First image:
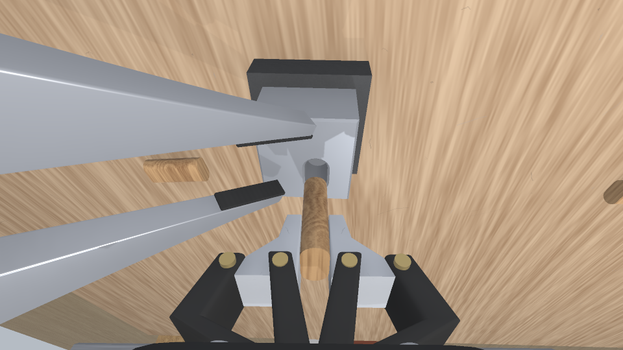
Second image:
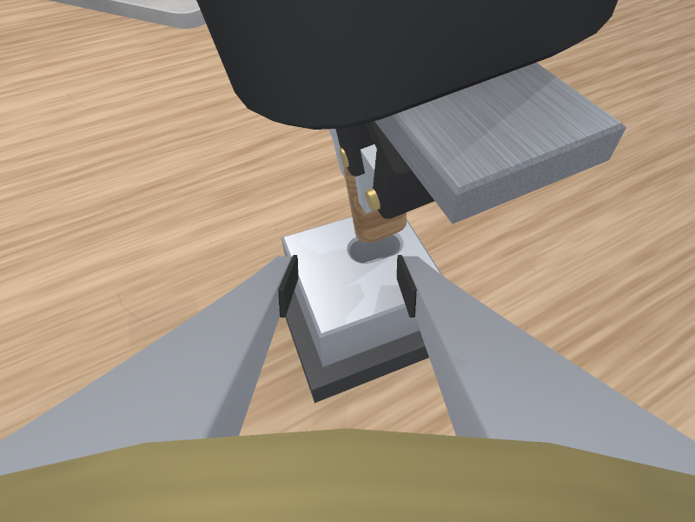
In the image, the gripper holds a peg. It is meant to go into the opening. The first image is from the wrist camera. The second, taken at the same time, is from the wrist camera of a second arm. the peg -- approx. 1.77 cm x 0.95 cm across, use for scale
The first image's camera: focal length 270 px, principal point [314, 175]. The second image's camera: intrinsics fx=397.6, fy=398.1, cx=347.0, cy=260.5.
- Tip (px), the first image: [315, 193]
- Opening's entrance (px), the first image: [315, 175]
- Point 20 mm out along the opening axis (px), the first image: [313, 210]
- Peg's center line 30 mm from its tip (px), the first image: [314, 250]
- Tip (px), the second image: [380, 226]
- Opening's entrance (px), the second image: [375, 245]
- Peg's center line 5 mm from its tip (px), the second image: [379, 216]
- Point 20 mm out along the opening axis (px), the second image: [379, 206]
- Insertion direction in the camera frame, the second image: [-0.01, 0.58, 0.82]
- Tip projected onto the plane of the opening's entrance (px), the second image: [378, 244]
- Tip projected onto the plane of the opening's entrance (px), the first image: [316, 177]
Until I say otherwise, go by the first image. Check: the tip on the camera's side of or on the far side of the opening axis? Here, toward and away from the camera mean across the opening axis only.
Far side
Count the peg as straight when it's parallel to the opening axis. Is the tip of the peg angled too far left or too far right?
Too far left
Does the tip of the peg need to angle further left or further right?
Further right
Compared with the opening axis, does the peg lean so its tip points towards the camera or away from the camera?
Away
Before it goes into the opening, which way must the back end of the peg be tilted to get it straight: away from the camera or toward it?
The back end must be tilted 8° away from the camera.
